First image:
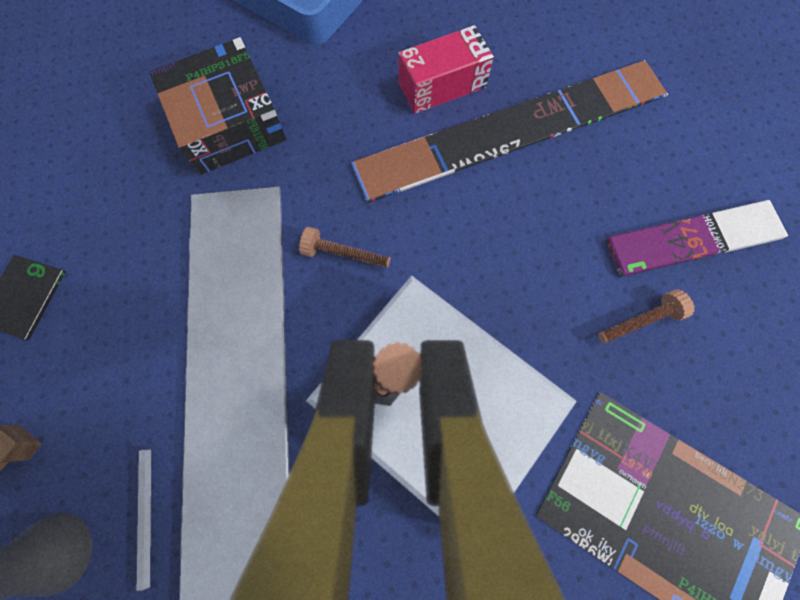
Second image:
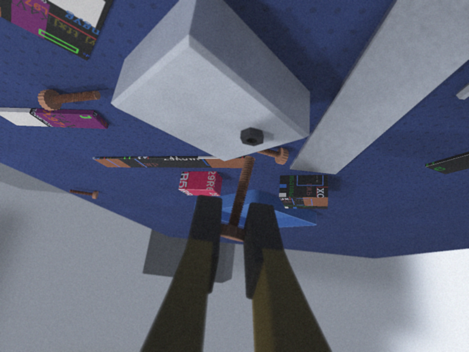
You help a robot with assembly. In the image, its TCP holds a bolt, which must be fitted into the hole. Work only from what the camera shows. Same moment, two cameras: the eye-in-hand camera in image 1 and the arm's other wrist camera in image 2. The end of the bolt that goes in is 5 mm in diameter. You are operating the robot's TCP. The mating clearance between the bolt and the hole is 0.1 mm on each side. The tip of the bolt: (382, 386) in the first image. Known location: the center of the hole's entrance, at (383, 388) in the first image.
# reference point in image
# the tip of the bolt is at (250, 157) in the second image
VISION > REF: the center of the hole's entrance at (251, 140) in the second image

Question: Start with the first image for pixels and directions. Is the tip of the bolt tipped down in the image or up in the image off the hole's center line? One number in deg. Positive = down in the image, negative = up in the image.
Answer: 3
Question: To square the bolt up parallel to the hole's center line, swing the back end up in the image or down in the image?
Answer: Down
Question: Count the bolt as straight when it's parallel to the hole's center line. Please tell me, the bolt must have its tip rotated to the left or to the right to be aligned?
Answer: To the right.
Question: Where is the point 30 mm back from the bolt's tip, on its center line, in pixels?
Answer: (394, 371)
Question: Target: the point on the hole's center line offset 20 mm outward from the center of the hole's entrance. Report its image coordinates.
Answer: (381, 383)
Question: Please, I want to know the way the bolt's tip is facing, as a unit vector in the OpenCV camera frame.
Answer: [-0.13, 0.31, 0.94]
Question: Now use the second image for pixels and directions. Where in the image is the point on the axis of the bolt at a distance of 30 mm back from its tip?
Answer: (234, 220)
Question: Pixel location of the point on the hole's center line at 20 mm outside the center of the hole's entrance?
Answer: (248, 180)
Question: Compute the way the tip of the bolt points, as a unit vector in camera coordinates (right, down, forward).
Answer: [0.25, -0.92, 0.30]
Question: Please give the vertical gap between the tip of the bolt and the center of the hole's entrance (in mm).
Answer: 9 mm
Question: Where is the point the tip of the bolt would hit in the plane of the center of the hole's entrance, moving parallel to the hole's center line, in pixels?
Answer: (251, 140)
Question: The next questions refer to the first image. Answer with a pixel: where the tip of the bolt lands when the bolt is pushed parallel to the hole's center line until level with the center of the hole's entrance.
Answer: (383, 388)
